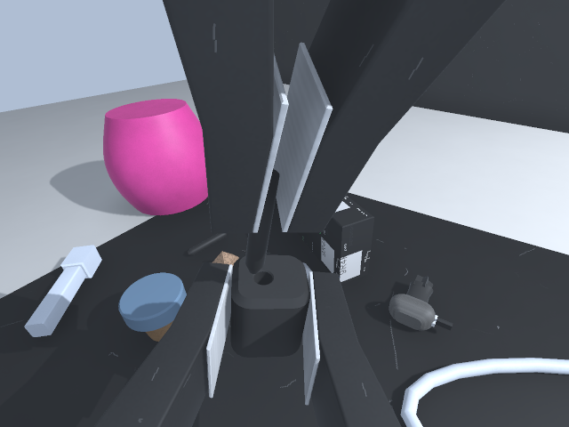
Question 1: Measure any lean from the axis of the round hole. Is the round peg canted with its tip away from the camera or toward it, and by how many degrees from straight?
Tip away from the camera, 3°
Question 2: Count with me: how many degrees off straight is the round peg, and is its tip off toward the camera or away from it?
3 degrees, away from the camera.
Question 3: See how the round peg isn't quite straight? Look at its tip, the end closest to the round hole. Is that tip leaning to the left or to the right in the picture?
Left
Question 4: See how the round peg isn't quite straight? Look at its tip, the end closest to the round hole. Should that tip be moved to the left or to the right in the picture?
Right
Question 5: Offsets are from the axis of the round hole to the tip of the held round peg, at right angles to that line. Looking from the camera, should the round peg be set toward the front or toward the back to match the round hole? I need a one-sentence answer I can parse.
It should be set toward the back.
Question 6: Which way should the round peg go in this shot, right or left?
It should go right.
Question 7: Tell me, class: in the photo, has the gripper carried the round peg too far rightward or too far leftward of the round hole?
It has carried it too far leftward.
